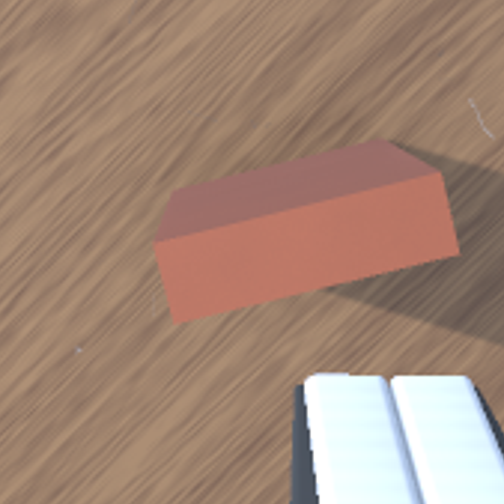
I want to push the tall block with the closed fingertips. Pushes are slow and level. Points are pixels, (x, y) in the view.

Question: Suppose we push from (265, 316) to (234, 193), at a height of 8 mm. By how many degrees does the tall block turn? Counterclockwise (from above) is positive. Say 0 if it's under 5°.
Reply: -38
